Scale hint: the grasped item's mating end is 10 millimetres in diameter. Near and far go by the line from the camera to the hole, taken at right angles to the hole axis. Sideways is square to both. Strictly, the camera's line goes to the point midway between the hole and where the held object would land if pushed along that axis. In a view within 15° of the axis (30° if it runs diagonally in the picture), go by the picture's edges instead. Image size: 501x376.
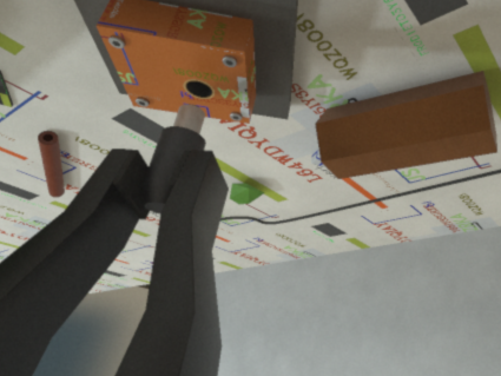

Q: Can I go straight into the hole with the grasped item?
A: Yes. It's lined up and straight, so push it straight in.
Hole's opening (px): [199, 89]
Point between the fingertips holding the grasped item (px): [172, 169]
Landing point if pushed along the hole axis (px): [199, 89]
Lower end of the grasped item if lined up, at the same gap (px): [192, 109]
